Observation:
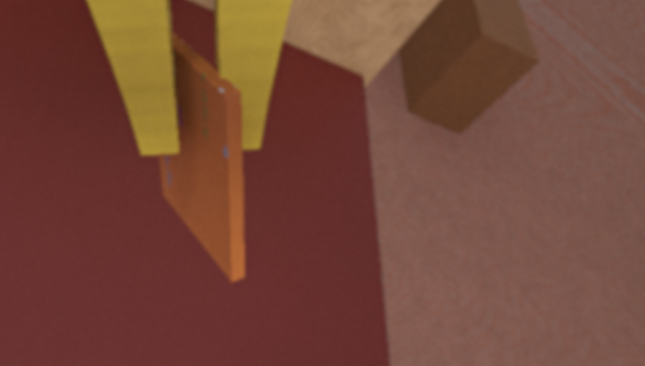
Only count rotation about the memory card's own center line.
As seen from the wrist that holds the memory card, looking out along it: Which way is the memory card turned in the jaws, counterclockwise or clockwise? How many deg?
26° counterclockwise
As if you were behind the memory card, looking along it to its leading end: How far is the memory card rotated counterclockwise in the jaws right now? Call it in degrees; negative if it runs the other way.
26
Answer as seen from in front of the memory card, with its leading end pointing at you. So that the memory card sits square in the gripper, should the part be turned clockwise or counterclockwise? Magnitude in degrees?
26° counterclockwise
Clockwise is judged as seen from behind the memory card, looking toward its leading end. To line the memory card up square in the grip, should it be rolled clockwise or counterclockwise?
Clockwise
